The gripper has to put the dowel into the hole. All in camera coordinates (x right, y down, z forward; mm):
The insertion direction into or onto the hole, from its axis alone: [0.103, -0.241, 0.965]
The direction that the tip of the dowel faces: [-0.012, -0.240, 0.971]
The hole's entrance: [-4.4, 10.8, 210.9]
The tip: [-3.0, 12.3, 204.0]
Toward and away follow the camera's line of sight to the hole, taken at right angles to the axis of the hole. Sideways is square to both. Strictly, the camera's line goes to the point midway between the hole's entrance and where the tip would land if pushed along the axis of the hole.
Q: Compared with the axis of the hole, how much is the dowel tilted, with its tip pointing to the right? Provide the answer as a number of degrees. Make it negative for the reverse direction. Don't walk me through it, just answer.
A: -6
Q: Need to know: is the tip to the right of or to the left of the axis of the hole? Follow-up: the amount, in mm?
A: 2 mm right
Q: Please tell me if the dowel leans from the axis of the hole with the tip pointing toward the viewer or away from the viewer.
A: away
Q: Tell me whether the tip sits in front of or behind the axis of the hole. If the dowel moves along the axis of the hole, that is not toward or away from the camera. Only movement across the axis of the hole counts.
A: in front
